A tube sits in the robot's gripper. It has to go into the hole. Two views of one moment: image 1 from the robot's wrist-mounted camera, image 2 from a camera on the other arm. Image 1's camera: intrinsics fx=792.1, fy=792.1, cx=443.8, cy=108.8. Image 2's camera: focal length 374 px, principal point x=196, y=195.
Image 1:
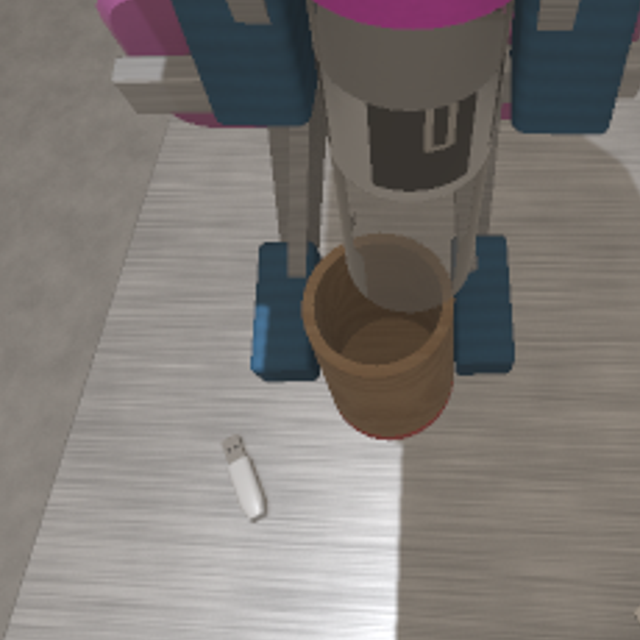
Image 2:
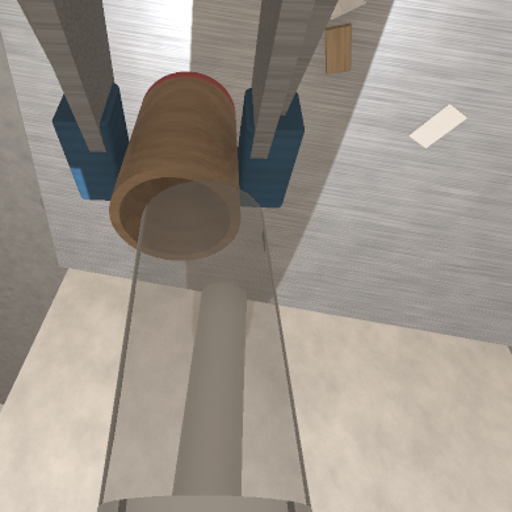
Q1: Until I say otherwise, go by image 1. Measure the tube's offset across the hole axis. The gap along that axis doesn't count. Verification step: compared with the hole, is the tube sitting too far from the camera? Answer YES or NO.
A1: YES
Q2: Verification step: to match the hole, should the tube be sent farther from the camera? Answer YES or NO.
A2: NO
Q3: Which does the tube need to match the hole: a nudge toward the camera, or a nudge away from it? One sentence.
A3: It needs a nudge toward the camera.
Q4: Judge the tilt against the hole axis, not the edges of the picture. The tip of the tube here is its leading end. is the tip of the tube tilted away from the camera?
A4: yes
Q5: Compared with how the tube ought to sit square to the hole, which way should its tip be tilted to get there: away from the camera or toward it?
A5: Toward it
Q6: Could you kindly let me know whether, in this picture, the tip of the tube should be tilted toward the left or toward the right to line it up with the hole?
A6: The tip should be tilted toward the right.
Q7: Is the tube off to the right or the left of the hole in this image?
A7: The right
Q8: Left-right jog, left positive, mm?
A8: 5.8 mm
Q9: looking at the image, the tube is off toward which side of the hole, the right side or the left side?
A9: the right side
